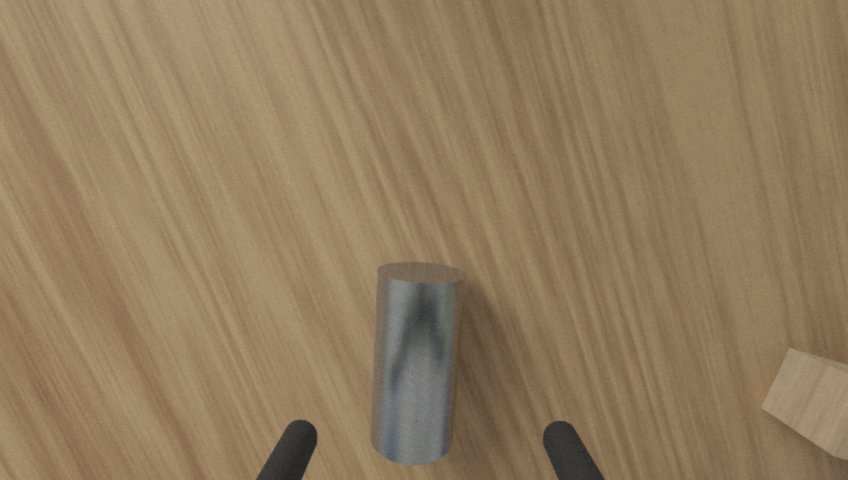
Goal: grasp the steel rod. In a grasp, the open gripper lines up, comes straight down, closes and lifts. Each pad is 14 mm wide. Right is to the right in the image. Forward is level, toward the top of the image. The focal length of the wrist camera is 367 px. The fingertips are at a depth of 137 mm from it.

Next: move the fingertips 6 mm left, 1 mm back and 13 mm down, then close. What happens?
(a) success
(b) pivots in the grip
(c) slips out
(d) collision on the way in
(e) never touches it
c

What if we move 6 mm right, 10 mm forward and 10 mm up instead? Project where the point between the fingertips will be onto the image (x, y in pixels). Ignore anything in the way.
(446, 429)

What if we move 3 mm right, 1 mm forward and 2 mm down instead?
(436, 430)

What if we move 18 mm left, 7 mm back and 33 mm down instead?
(391, 400)
